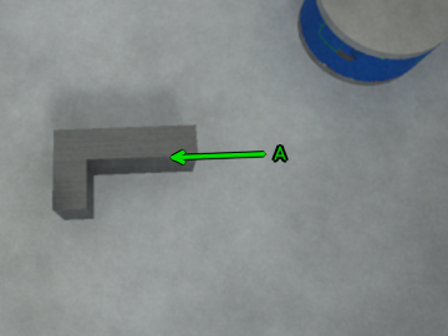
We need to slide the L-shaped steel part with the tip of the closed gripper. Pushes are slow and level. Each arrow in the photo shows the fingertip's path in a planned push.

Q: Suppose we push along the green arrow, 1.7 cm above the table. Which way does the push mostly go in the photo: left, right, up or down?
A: left

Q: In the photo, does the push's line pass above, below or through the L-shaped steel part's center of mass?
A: Through it

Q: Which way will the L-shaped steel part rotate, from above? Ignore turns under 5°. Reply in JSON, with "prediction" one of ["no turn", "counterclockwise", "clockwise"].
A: {"prediction": "no turn"}
